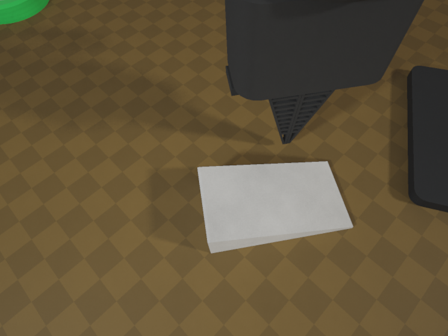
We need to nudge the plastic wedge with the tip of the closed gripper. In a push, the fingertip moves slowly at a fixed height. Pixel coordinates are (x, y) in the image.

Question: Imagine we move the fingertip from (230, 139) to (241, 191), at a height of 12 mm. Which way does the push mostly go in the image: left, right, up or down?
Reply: down

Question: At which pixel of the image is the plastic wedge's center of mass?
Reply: (256, 203)

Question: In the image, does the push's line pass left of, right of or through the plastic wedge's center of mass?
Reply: Left of it

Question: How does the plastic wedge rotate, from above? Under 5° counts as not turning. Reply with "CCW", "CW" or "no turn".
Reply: CCW
